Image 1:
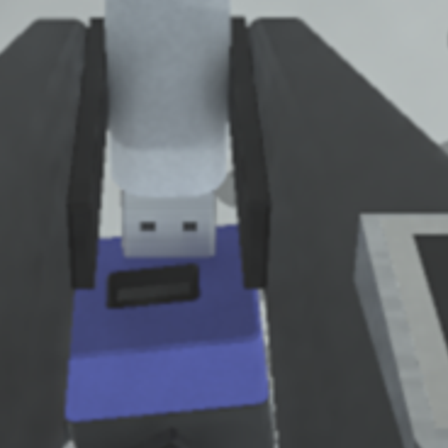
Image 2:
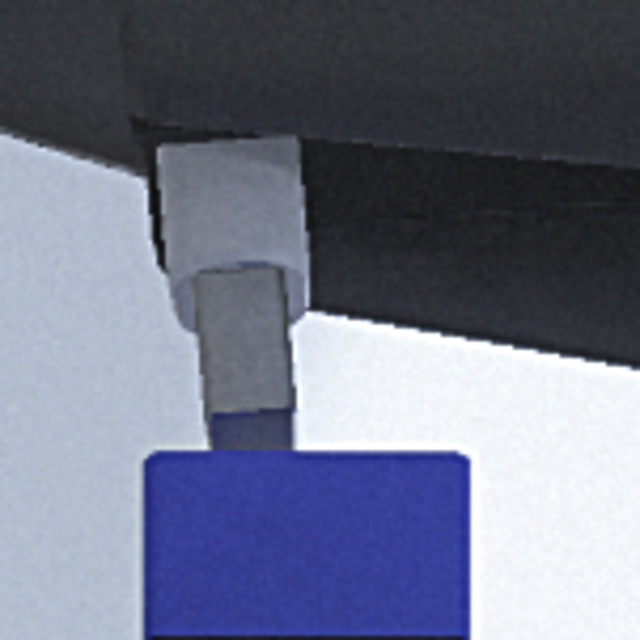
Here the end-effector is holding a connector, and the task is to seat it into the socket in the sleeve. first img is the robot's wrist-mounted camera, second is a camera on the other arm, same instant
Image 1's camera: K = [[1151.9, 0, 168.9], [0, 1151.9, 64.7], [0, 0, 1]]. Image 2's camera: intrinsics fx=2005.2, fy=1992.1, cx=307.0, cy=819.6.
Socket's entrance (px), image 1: (152, 286)
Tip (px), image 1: (168, 242)
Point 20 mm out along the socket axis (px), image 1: (123, 143)
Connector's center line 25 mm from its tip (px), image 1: (167, 42)
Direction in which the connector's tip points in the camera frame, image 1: [0.00, 0.87, 0.49]
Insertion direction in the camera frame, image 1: [0.13, 0.81, 0.57]
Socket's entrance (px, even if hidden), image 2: (307, 488)
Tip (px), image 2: (253, 443)
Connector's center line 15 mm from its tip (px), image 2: (233, 211)
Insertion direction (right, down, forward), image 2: [0.00, 1.00, -0.02]
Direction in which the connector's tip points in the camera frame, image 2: [0.09, 0.98, -0.15]
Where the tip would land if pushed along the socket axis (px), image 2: (253, 495)
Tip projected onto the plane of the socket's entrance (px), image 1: (172, 262)
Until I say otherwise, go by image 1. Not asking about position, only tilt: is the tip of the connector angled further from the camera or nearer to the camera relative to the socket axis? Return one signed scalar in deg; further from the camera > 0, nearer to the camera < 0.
-4
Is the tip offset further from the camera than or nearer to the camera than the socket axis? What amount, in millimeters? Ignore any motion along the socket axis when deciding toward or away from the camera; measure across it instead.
Further, 3 mm
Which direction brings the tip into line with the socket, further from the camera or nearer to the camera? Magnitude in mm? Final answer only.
Nearer, 3 mm
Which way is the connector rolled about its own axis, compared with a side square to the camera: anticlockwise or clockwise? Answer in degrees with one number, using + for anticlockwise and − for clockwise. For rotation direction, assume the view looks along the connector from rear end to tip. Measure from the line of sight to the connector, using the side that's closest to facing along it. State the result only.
0
